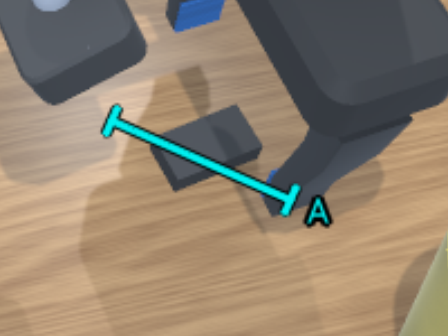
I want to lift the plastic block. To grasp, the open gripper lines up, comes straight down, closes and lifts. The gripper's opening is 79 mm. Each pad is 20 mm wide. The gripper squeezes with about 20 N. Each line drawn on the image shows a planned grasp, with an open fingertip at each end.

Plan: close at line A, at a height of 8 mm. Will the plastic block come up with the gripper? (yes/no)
yes
